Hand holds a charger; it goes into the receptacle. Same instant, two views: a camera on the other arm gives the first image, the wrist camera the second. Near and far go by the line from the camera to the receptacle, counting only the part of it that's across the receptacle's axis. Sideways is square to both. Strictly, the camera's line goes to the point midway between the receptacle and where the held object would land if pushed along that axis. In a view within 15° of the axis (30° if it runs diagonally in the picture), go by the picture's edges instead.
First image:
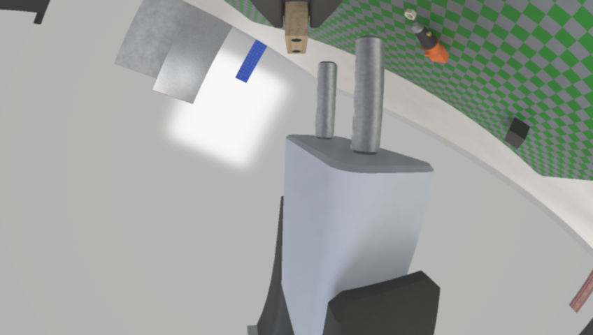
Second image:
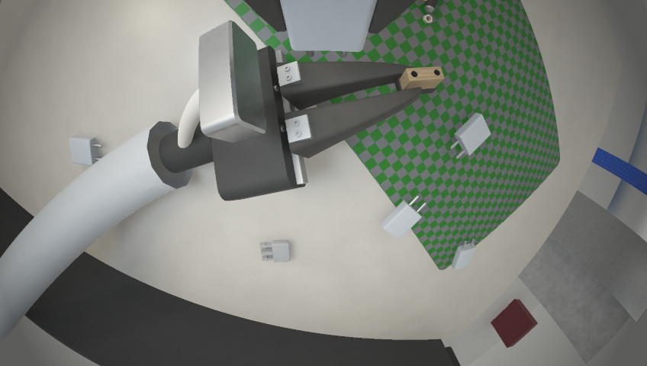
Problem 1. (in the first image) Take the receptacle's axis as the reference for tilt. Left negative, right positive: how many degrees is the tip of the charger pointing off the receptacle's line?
3°
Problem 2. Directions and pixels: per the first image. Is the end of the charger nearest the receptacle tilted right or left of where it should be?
right
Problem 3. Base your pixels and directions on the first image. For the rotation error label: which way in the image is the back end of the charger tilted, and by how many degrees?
Left, 3°
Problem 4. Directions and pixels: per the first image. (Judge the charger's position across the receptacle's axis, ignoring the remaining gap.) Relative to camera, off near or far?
Near
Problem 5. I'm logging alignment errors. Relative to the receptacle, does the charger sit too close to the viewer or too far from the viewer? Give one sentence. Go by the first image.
It sits too close to the viewer.
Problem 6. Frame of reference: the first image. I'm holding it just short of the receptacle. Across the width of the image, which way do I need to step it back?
To the left.
